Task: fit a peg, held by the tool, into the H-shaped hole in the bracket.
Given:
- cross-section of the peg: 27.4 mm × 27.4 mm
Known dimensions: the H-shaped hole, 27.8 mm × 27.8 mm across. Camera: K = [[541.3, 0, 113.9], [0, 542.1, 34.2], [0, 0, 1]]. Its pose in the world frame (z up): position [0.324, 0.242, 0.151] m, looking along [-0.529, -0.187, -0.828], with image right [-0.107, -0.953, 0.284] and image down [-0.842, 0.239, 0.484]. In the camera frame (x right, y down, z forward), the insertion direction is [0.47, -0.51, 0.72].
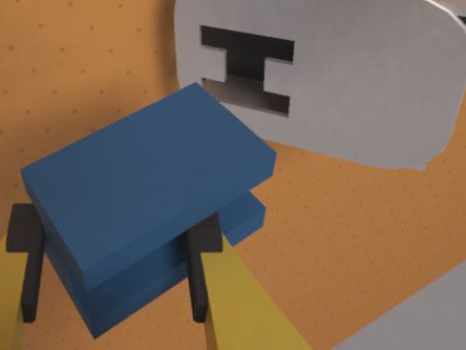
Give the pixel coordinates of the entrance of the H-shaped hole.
(244, 71)

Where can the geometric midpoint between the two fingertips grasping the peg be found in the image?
(114, 212)

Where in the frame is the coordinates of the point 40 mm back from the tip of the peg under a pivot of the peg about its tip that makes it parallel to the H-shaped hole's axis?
(163, 293)

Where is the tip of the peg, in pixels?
(229, 153)

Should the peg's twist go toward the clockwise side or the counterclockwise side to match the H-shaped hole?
counterclockwise

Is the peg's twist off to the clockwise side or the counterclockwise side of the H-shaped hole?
clockwise

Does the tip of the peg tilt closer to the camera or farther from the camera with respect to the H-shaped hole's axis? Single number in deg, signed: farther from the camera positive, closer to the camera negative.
-11

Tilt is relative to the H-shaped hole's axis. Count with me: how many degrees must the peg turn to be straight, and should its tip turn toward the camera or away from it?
11 degrees, away from the camera.

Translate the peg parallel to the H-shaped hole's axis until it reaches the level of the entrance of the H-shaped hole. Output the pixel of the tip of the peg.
(267, 71)

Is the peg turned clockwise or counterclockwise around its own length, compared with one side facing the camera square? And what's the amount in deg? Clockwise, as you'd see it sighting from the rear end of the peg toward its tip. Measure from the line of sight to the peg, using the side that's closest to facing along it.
Counterclockwise, 31 degrees

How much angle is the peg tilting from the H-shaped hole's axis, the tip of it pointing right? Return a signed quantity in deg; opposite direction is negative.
29

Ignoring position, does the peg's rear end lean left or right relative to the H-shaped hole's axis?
Left

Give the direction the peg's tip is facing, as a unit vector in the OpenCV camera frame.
[0.85, -0.36, 0.39]

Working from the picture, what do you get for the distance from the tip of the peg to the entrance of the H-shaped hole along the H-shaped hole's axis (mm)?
35.8 mm

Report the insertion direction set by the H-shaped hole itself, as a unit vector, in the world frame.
[0.00, -0.70, -0.71]

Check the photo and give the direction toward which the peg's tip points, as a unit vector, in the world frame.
[0.00, -0.97, -0.26]

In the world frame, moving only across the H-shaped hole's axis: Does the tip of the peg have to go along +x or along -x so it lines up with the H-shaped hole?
-x

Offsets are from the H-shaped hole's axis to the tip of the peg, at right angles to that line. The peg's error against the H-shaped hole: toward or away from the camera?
Toward

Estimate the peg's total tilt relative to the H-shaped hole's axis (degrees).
31 degrees
